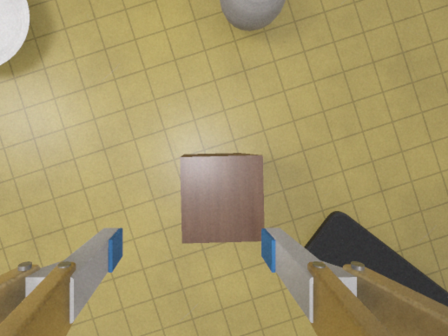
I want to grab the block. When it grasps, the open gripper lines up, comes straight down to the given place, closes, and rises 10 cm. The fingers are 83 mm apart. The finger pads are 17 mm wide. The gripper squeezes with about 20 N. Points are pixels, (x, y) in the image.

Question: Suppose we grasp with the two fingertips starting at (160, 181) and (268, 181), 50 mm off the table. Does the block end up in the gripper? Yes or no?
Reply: Yes
